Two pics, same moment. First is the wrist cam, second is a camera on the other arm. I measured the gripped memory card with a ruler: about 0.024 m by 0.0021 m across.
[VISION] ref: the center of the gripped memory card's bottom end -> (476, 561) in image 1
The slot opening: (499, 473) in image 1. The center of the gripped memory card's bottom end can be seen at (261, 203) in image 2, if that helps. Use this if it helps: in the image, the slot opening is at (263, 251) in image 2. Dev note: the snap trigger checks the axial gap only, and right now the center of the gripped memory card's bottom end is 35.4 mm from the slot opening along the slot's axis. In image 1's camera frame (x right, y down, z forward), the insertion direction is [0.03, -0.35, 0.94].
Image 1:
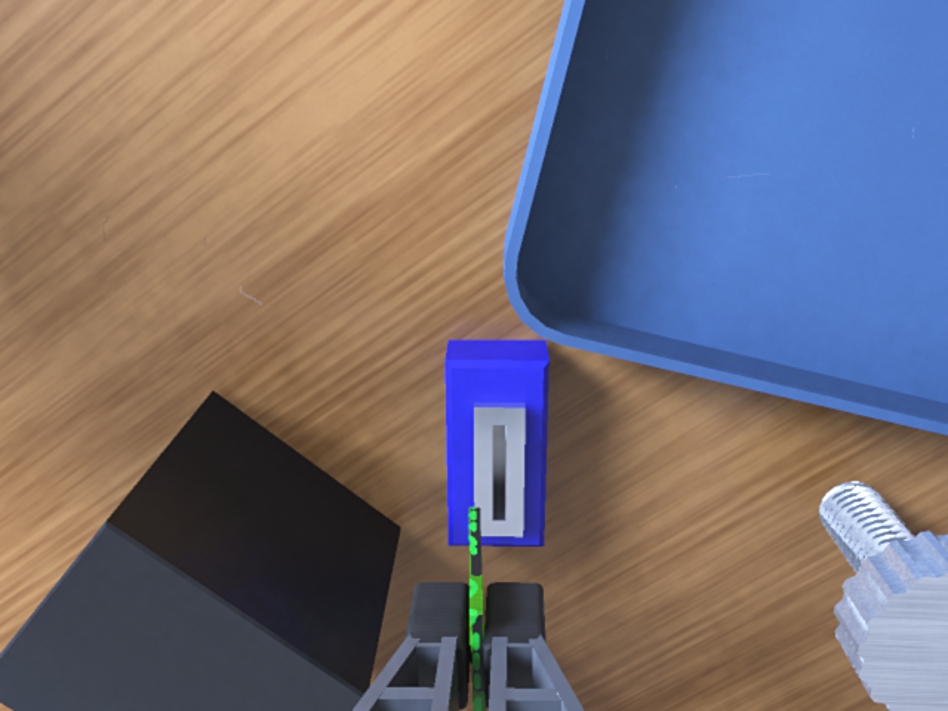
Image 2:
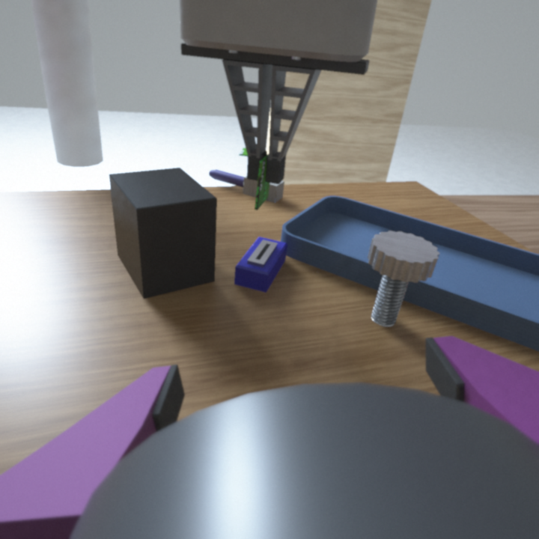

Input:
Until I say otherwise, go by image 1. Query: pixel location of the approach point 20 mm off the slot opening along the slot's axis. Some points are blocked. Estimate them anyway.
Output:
(499, 519)

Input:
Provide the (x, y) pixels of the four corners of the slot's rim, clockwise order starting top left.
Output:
(492, 424), (506, 424), (505, 521), (492, 520)

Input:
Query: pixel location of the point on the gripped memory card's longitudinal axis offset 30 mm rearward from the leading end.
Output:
(478, 668)

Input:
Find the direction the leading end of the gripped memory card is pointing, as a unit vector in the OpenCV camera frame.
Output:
[-0.01, -0.34, 0.94]

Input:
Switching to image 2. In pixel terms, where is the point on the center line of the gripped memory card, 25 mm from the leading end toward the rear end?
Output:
(265, 167)

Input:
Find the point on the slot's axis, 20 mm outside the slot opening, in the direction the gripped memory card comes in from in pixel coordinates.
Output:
(265, 225)

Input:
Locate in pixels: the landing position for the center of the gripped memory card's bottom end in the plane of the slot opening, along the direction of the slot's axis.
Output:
(257, 250)

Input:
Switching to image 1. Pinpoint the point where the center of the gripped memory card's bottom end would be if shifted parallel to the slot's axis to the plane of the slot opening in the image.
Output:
(479, 473)

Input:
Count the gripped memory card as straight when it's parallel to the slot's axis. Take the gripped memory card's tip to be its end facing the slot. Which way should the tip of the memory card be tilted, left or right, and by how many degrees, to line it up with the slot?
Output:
Right, 2 degrees

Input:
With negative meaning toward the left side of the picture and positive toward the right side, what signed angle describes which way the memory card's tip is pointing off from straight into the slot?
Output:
-2°

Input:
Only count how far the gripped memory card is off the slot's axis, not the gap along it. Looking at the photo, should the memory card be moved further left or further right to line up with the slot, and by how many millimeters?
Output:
Further right, 4.5 mm

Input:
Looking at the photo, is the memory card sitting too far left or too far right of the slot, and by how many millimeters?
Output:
Too far left, 4.5 mm

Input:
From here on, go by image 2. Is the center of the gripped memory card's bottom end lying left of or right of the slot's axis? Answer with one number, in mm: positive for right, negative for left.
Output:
-4.3

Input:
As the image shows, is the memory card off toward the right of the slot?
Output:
No
